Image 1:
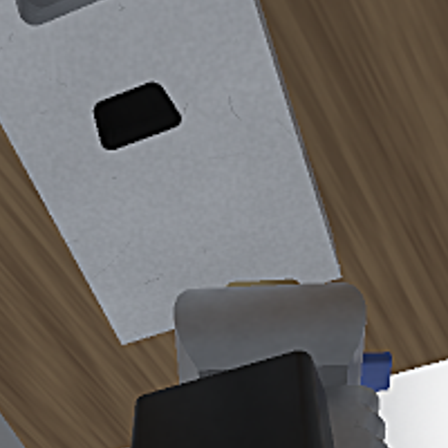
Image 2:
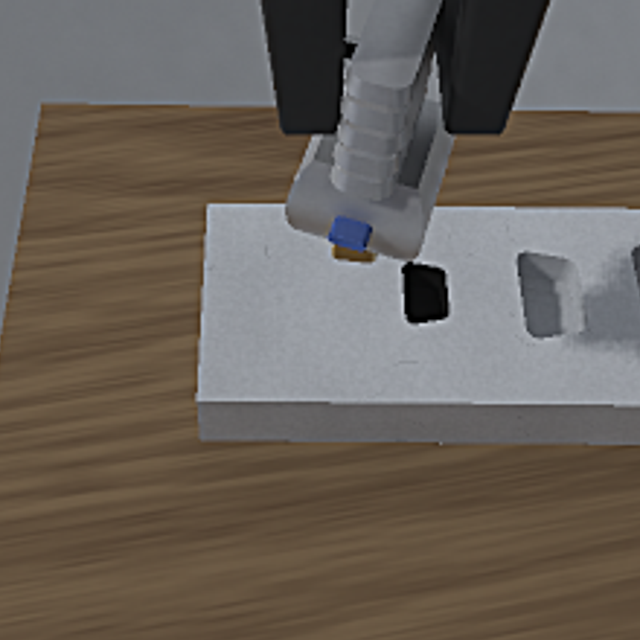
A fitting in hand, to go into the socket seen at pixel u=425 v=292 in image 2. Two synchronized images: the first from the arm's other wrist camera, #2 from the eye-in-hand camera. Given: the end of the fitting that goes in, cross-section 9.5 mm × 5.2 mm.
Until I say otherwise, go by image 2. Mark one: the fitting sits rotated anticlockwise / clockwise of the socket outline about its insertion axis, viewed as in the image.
clockwise
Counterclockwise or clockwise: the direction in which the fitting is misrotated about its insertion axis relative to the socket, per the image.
clockwise
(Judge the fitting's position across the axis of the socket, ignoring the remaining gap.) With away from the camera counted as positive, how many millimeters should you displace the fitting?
13.0 mm
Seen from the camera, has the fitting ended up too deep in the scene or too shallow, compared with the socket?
Too shallow
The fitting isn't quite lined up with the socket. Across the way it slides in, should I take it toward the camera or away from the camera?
away
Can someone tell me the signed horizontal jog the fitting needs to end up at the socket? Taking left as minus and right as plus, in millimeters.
+9.5 mm
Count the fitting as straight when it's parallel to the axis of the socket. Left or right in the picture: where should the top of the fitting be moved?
Left
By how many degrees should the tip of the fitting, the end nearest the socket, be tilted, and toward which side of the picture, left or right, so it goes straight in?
2° to the right
